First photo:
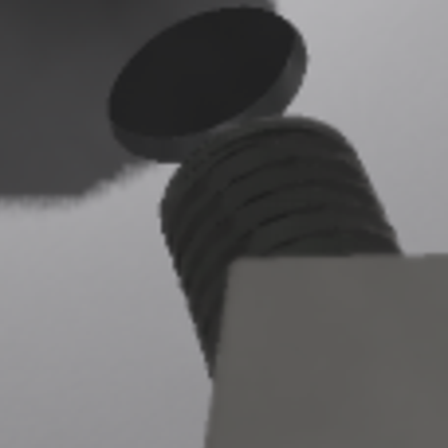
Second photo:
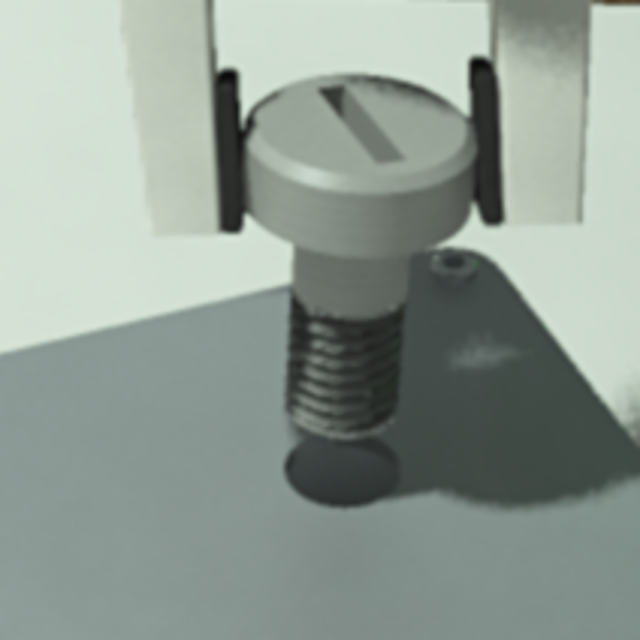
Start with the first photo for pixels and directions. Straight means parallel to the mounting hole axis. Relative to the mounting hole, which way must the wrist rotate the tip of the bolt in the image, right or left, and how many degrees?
Left, 4 degrees

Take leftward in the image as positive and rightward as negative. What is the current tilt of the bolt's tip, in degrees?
-4°

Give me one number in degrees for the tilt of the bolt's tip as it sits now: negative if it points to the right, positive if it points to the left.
-4°

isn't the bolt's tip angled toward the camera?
no

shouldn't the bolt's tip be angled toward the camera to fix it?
yes
